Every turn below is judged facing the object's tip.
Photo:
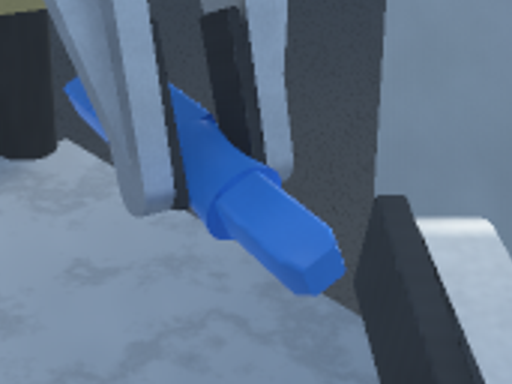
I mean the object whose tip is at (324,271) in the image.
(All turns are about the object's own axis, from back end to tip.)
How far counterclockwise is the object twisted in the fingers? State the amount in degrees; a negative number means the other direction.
+27.1
